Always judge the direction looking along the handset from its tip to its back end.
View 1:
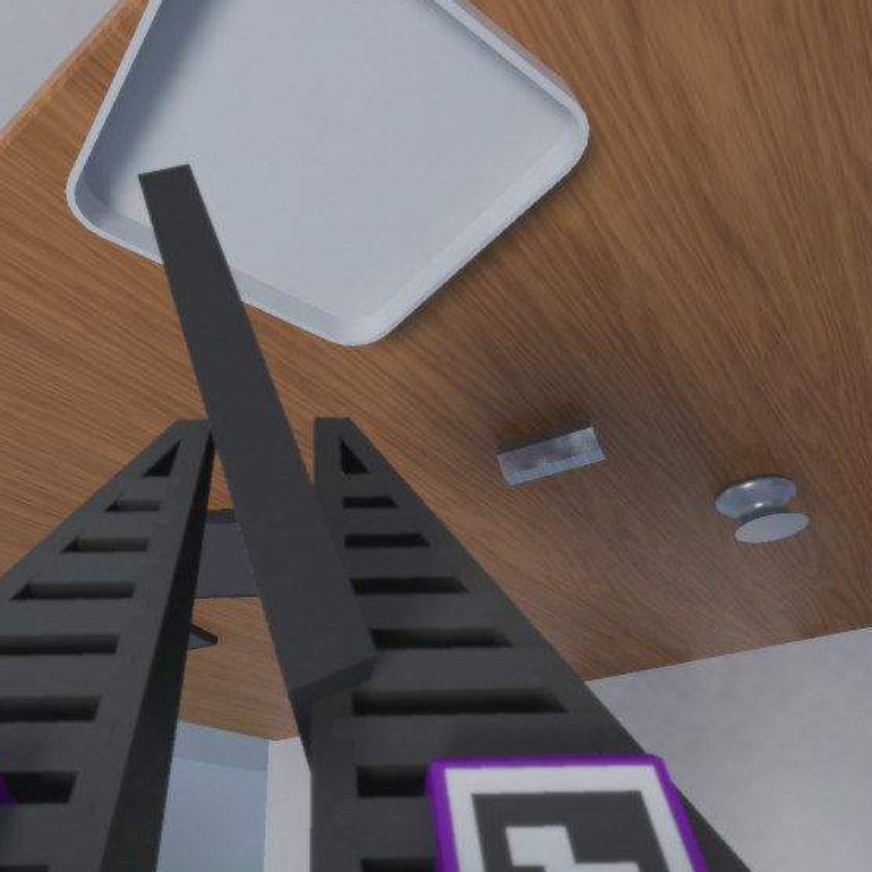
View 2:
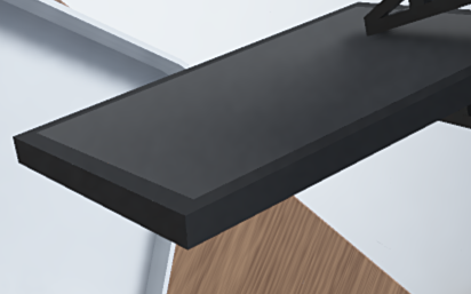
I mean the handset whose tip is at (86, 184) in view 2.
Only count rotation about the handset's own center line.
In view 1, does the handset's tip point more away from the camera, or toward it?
away
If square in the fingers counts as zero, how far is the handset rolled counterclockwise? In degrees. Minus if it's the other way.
-20
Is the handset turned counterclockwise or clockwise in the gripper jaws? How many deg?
clockwise, 20°
